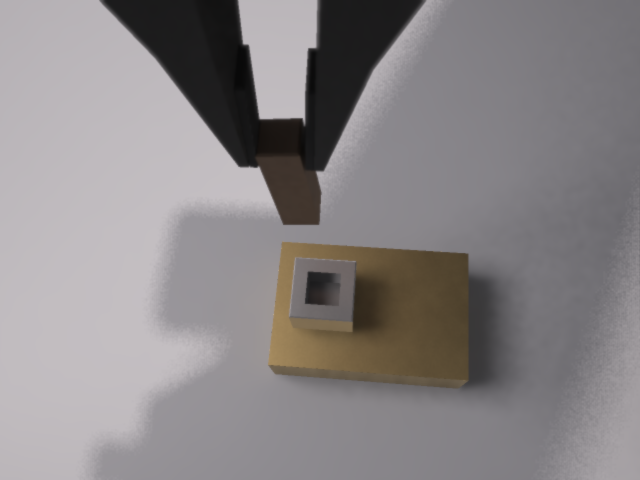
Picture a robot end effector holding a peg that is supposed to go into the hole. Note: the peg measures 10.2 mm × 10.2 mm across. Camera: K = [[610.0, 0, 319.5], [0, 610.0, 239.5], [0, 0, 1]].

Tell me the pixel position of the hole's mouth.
(323, 288)
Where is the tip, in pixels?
(302, 209)
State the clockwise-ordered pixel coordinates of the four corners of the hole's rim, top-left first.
(307, 271), (341, 273), (338, 306), (304, 303)
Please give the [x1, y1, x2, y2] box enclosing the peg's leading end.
[285, 194, 319, 224]
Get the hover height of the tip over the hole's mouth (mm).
44.2 mm
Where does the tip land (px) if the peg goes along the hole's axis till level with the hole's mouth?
(311, 260)
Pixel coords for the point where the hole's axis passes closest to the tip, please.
(316, 243)
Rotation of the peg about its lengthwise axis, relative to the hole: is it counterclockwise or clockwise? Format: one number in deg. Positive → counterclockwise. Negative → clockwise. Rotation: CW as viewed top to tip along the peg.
2
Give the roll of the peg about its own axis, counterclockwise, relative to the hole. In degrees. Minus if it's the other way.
2
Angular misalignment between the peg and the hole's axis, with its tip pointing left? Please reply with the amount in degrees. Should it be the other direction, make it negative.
-4
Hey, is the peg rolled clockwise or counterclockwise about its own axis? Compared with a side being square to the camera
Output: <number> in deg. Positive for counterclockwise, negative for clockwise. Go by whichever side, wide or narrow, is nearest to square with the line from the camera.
-20
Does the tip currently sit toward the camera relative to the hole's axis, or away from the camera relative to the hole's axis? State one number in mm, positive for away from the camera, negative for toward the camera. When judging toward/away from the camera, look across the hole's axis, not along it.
10.9
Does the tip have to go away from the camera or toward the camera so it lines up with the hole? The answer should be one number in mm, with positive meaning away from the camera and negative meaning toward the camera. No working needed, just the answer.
-10.9
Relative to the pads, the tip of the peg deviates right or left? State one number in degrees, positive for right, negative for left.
8
